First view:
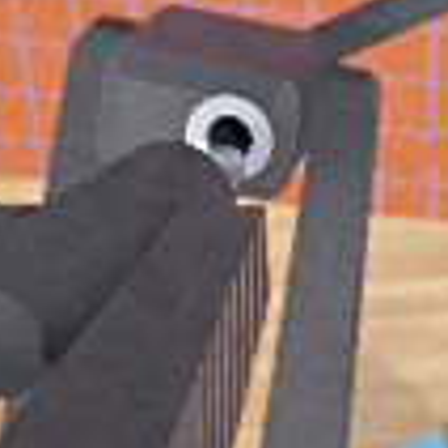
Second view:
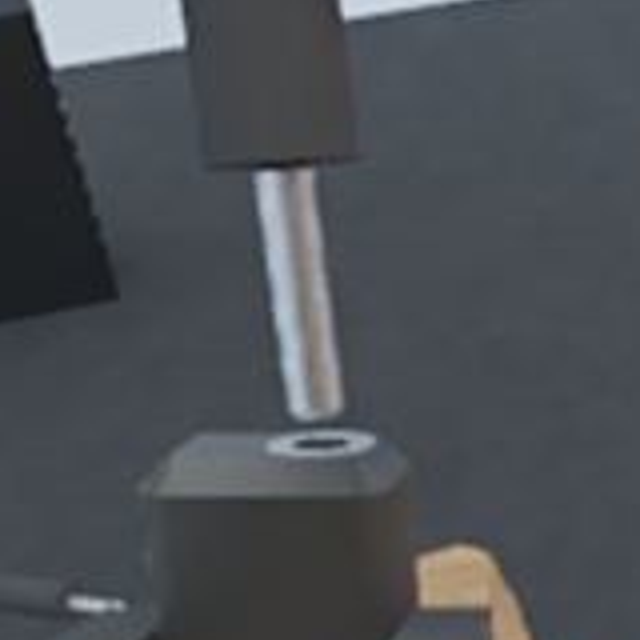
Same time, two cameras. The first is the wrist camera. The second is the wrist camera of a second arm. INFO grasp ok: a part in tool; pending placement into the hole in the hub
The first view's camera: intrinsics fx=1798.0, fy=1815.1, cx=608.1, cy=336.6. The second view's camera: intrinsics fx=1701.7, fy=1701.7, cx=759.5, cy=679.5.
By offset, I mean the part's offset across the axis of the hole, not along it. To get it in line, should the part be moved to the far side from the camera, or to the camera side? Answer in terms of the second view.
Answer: To the far side from the camera, 1.9 mm.
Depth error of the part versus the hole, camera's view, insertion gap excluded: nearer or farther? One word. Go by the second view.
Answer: nearer
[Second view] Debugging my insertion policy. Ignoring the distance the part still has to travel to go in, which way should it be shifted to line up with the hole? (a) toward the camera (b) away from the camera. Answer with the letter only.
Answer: b
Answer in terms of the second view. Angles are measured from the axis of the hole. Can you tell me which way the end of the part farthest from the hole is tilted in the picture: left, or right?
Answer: Left
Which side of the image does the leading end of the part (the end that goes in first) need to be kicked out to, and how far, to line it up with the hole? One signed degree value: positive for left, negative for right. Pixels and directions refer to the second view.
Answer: 3°
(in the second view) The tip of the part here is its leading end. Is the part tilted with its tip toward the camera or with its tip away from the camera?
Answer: It's tilted 7° with its tip toward the camera.
